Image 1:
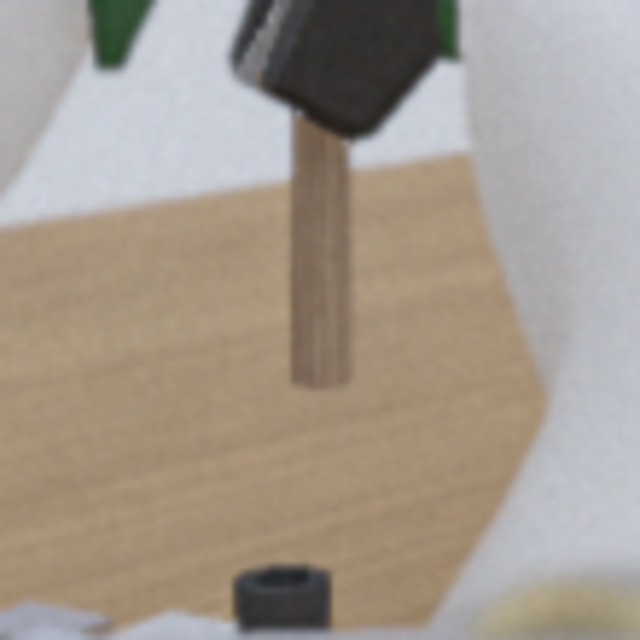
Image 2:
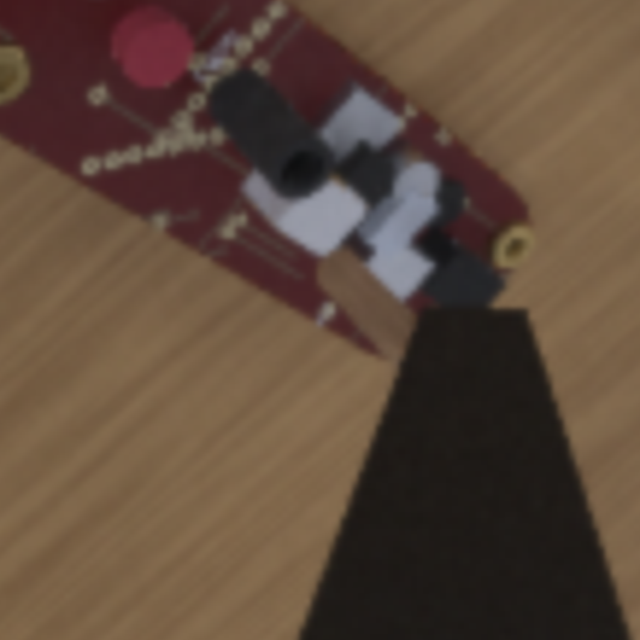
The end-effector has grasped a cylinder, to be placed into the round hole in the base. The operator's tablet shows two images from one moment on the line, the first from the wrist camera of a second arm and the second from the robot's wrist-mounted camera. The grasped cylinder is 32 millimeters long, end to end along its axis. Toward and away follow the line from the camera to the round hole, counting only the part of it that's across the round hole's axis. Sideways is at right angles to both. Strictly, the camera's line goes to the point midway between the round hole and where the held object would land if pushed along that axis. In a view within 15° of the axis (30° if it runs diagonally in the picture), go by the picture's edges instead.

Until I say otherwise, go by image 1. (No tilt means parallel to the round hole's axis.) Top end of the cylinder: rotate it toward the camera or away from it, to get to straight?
Away

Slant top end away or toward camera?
away

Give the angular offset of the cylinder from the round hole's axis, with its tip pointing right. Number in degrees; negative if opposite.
-1

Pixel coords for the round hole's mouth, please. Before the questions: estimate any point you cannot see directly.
(282, 578)

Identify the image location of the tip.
(321, 380)

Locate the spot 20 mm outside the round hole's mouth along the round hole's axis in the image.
(276, 298)

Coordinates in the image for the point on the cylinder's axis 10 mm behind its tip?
(321, 244)

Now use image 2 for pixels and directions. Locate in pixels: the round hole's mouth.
(302, 169)

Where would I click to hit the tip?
(336, 268)

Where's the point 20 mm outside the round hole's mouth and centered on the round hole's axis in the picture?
(405, 284)

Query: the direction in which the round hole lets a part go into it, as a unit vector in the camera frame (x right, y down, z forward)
[-0.51, -0.64, 0.58]

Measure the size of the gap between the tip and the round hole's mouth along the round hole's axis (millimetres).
13.6

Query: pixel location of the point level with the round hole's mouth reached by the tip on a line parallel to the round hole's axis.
(271, 192)

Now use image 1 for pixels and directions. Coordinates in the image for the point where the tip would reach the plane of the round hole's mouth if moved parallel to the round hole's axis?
(325, 567)
